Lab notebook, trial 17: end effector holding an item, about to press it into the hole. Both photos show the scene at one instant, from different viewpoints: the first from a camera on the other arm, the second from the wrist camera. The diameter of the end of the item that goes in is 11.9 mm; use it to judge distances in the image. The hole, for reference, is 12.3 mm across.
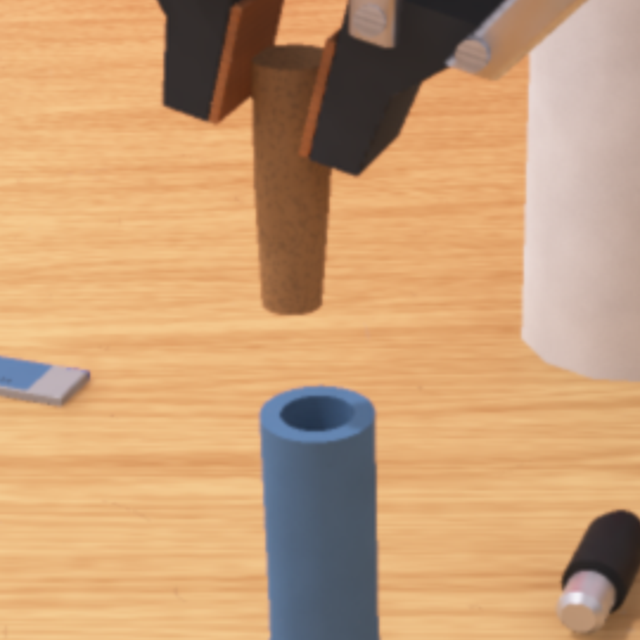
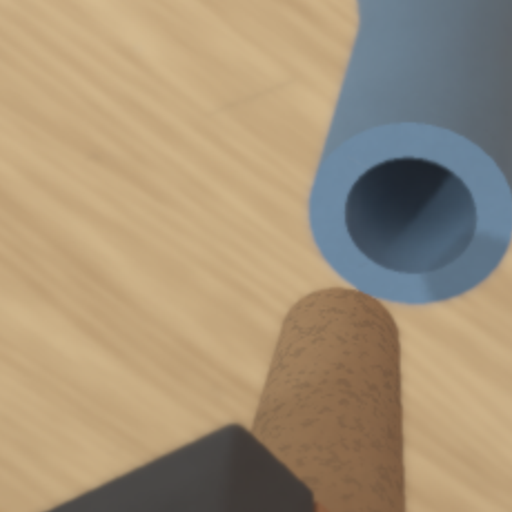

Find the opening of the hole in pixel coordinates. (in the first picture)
(317, 413)
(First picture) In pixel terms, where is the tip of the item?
(291, 303)
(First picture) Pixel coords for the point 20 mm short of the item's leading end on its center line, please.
(292, 184)
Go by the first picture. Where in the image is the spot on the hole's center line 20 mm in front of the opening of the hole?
(313, 304)
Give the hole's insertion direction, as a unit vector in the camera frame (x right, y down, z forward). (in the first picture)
[0.07, 0.86, 0.51]
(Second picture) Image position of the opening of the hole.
(410, 216)
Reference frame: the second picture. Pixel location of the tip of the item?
(339, 338)
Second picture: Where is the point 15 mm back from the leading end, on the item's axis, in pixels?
(325, 453)
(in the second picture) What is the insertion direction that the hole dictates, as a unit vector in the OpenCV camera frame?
[0.16, -0.47, 0.87]
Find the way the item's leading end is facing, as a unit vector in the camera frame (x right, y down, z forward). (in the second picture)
[0.11, -0.48, 0.87]
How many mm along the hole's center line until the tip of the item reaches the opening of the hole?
21.5 mm
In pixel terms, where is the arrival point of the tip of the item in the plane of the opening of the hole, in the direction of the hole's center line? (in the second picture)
(366, 212)
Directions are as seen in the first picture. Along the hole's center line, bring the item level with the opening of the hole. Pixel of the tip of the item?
(296, 420)
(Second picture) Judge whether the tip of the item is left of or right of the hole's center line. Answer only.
Left
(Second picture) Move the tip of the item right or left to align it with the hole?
Right
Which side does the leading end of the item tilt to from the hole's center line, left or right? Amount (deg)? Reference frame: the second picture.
Left, 3°
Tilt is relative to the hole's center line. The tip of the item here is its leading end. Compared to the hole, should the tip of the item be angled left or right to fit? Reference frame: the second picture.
Right.
